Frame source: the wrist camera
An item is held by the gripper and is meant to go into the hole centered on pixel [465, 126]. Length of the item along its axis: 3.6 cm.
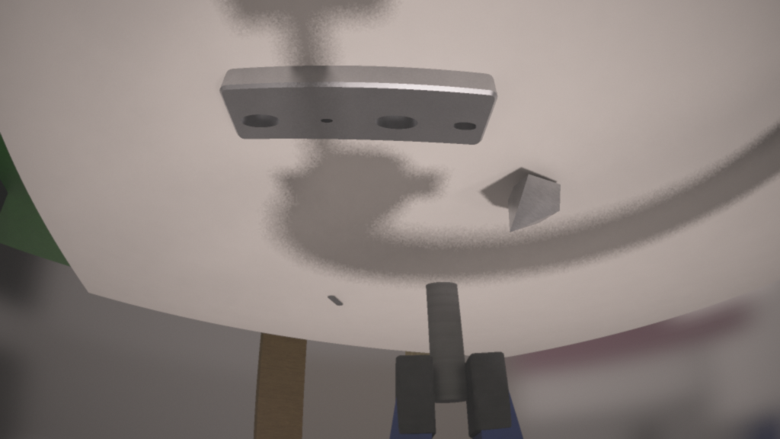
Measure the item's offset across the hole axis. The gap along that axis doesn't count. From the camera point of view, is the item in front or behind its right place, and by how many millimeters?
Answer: In front, 20 mm
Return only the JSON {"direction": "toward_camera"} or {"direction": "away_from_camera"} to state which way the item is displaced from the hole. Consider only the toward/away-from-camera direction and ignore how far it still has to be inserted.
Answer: {"direction": "toward_camera"}
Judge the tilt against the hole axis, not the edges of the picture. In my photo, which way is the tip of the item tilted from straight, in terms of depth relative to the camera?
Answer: Away from the camera
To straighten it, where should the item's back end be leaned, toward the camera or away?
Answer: It should be leaned away from the camera.
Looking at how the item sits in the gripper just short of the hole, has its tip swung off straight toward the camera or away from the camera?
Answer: Its tip has swung 13° away from the camera.
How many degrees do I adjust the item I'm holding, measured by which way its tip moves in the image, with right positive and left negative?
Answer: 3°
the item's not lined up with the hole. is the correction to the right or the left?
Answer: to the right
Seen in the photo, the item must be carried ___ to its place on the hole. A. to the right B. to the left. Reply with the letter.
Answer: A
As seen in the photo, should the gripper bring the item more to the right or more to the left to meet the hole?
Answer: It should bring it more to the right.
